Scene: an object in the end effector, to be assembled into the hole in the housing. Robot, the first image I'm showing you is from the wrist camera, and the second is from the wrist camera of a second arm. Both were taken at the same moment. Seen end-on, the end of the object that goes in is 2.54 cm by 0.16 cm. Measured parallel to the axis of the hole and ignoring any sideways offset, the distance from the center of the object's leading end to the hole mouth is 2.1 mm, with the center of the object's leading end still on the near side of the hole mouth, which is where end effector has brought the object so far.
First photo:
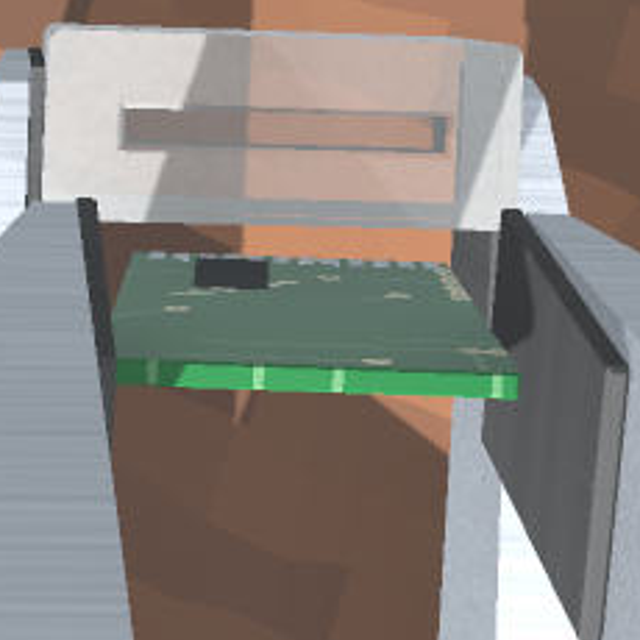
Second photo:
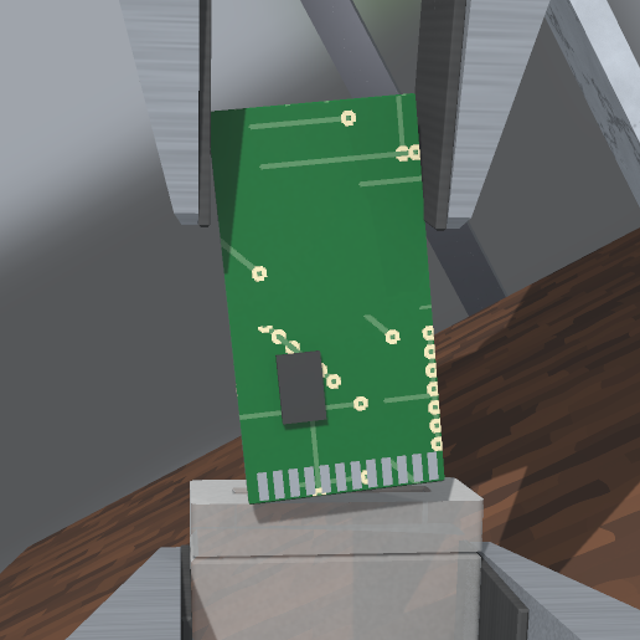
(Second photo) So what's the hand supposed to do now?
Swing the object's back end 6 deg right, pivoting on its tip. Shift the object 2.0 mm left and 10.7 mm farther from the camera. Then push it straight in.
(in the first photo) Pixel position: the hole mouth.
(286, 131)
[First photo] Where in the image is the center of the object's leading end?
(289, 266)
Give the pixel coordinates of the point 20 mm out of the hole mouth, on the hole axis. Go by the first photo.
(323, 150)
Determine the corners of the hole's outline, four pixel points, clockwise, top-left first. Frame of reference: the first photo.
(124, 108), (447, 117), (446, 154), (123, 145)
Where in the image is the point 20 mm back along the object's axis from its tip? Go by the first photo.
(295, 304)
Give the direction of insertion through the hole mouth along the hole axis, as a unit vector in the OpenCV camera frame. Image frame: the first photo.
[-0.12, 0.00, 0.99]
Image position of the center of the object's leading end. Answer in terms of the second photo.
(346, 491)
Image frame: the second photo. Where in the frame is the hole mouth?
(331, 489)
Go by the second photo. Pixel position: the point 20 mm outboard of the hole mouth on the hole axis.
(334, 346)
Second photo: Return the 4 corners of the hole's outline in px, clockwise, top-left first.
(235, 488), (423, 486), (428, 491), (236, 493)
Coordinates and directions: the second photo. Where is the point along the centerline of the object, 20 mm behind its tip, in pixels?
(332, 337)
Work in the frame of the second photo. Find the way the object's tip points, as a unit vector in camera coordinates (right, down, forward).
[0.10, 0.98, 0.16]
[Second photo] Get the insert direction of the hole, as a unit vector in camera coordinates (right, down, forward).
[-0.01, 0.99, 0.13]
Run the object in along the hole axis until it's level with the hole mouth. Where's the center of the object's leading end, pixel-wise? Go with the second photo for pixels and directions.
(346, 507)
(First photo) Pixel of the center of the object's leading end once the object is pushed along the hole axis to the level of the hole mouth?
(285, 263)
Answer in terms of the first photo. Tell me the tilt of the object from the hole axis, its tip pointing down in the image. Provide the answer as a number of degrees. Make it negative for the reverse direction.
-1
